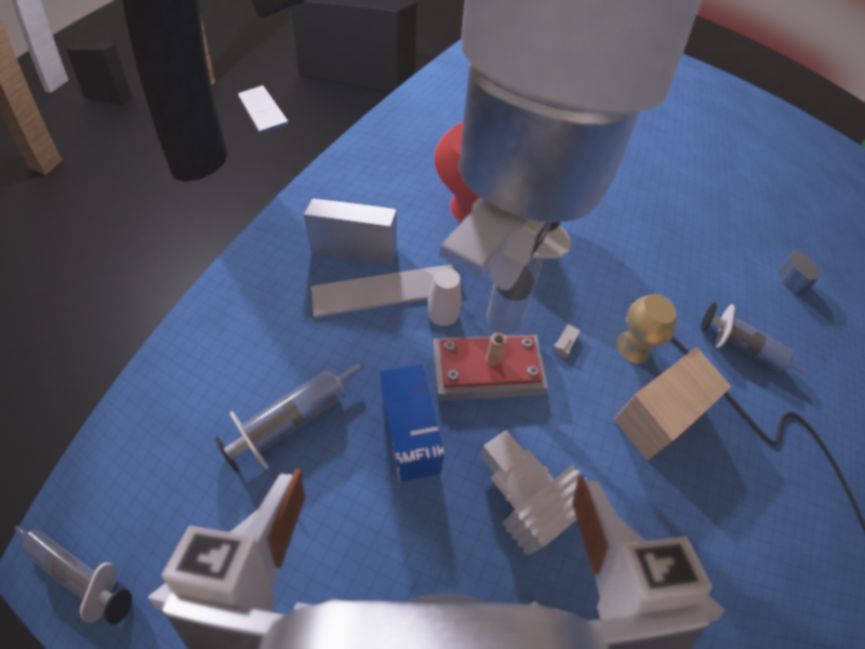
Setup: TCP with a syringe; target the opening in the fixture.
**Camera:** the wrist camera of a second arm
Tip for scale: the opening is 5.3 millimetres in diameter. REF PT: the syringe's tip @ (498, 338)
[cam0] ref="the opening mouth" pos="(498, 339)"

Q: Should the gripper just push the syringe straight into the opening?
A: Yes. It's lined up and straight, so slide it straight in.
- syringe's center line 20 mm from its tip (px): (505, 317)
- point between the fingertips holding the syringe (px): (514, 266)
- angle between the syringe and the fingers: 0°
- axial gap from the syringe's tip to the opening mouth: 0.4 mm
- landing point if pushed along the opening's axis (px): (498, 339)
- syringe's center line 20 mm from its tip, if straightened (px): (505, 317)
